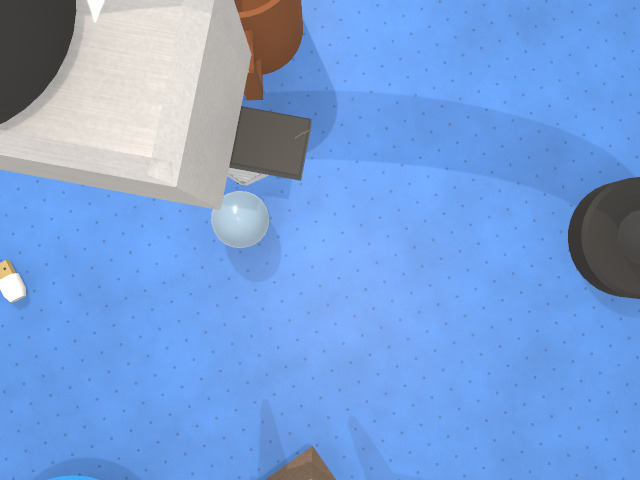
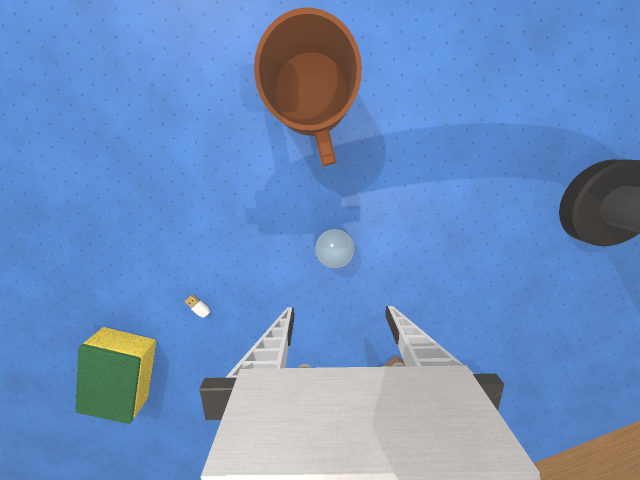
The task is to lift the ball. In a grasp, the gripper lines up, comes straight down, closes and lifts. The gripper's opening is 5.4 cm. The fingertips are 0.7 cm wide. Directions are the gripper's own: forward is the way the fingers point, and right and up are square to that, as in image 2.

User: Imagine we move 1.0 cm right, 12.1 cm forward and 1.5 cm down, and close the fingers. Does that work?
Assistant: No.

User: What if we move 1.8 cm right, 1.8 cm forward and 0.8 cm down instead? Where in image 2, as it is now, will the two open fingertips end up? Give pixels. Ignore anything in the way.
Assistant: [324, 307] and [405, 305]

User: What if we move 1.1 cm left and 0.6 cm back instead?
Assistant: [273, 318] and [368, 317]

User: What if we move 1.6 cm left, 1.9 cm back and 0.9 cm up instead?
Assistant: [259, 317] and [364, 315]

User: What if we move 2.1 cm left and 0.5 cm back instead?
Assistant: [256, 318] and [350, 316]
